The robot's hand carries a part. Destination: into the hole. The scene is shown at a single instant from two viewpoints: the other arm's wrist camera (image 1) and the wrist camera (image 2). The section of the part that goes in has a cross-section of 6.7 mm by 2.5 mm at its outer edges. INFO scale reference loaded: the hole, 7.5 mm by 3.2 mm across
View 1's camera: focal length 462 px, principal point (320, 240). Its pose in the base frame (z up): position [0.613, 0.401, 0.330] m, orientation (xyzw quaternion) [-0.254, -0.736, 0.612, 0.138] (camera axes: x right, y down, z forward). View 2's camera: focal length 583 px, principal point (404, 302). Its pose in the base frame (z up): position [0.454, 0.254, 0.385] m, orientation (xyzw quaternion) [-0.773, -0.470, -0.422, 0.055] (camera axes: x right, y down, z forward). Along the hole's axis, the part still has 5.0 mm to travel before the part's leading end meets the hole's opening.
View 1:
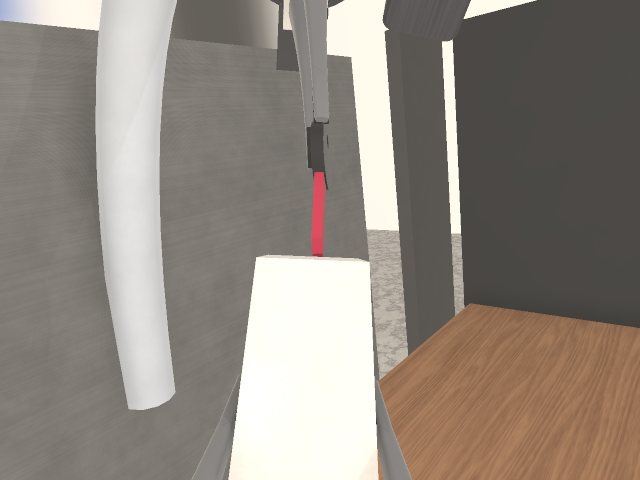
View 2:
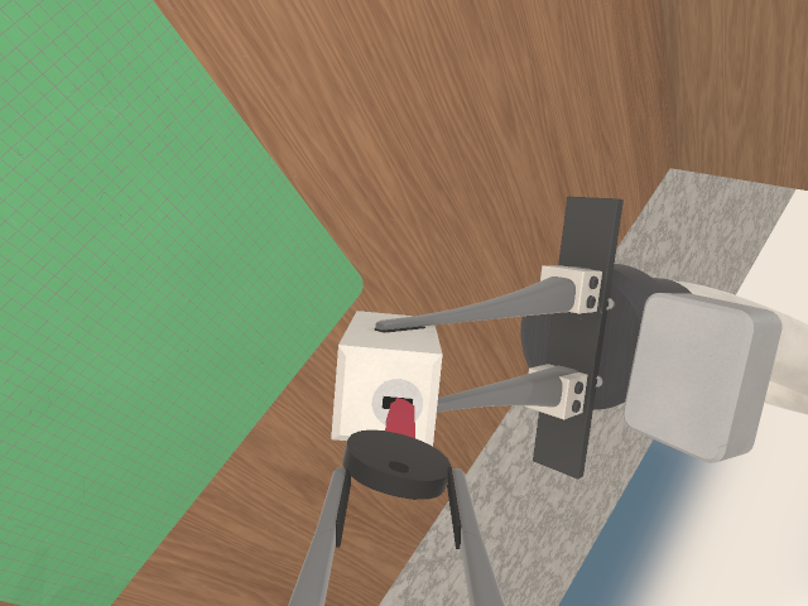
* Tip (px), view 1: (317, 255)
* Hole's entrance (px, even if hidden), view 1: (309, 274)
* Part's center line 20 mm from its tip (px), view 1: (320, 193)
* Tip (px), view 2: (399, 403)
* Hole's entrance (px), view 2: (397, 403)
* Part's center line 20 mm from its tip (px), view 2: (398, 434)
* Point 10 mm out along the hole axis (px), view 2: (396, 417)
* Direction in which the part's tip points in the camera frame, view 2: [0.01, -0.14, 0.99]
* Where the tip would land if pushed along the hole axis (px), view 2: (399, 396)
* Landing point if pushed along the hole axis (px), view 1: (317, 273)
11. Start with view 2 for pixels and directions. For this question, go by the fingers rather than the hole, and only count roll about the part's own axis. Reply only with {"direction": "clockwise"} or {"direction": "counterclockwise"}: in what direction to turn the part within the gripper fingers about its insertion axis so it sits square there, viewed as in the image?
{"direction": "counterclockwise"}
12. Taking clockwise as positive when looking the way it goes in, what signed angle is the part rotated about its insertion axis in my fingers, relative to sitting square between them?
14°
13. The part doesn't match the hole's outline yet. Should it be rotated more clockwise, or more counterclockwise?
It should be rotated more counterclockwise.
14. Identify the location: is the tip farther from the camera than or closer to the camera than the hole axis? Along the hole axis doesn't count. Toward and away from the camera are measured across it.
Closer
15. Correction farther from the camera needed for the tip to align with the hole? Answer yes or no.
Yes
